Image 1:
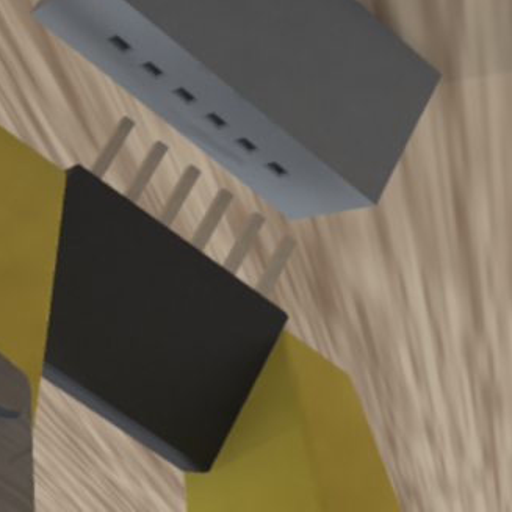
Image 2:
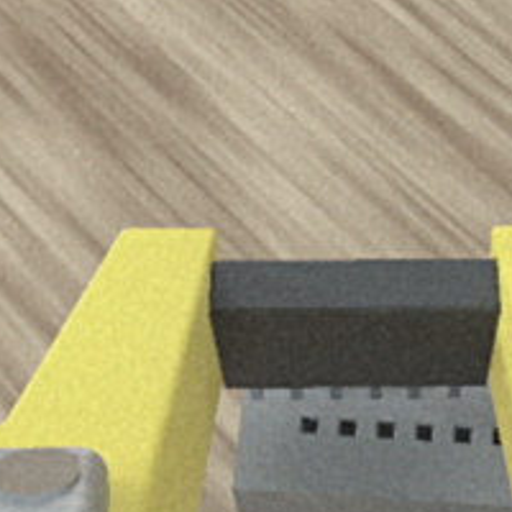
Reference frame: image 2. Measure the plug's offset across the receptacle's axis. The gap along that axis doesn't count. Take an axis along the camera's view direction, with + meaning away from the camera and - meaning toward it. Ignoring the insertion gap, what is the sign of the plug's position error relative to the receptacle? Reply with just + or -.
+

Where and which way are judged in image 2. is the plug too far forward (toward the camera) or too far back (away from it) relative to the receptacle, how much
too far back, 2 mm

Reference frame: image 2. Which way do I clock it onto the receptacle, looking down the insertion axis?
Clockwise

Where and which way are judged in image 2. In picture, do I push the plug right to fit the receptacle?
Yes
